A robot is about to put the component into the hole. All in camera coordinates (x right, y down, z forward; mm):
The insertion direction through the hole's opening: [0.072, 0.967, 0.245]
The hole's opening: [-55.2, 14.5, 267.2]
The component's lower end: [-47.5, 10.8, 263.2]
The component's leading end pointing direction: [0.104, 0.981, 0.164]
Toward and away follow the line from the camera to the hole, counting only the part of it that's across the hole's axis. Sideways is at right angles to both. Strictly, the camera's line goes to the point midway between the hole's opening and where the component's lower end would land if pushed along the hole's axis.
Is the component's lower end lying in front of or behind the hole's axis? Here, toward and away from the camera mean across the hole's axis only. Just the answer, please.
in front
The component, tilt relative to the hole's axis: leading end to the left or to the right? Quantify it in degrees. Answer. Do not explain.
right, 0.8°
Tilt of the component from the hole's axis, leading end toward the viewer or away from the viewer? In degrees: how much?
toward, 5.0°
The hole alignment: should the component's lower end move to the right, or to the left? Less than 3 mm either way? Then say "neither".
left
